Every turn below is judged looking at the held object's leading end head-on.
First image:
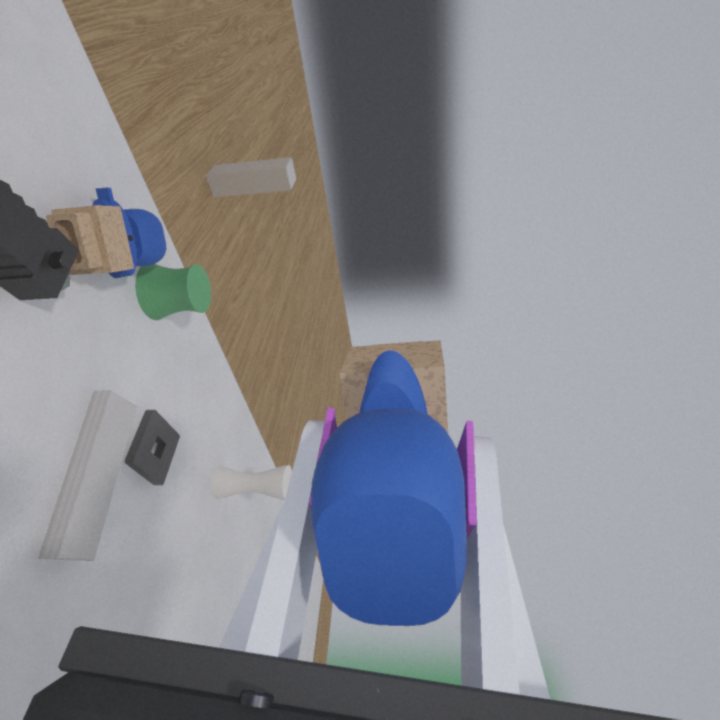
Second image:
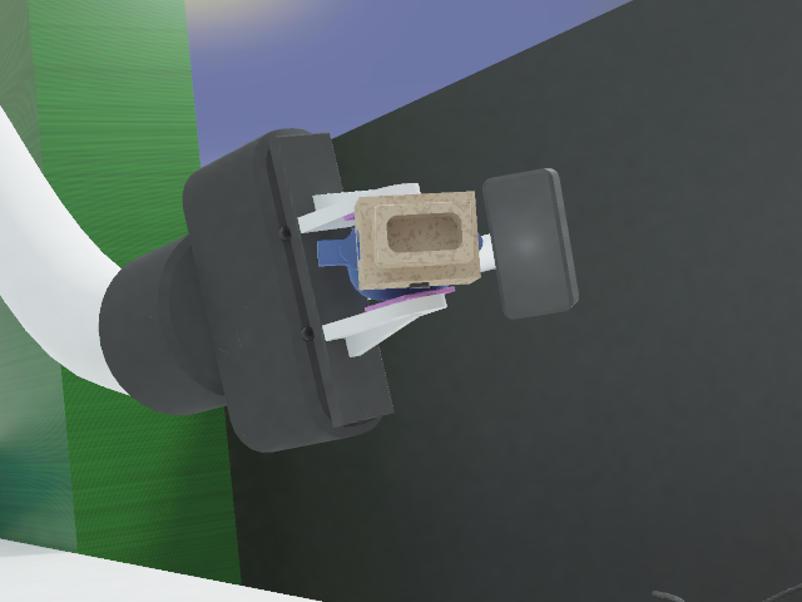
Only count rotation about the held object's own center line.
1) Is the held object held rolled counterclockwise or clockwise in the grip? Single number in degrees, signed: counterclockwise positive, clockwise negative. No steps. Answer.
-9
